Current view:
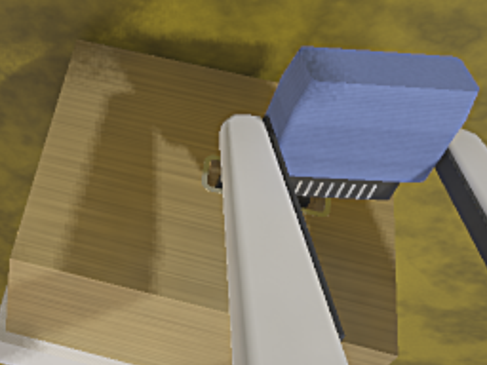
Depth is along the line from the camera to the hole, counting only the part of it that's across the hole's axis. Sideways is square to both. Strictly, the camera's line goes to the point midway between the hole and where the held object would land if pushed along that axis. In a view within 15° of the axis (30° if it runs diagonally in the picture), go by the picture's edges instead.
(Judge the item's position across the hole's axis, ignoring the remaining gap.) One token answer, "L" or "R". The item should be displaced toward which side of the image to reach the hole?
L
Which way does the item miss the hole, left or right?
right
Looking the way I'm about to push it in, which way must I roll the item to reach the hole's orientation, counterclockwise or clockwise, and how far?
Clockwise, 15°.
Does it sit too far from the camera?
No.
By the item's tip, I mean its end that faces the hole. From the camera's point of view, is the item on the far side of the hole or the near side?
The near side
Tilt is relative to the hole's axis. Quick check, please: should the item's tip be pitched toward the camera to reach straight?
No
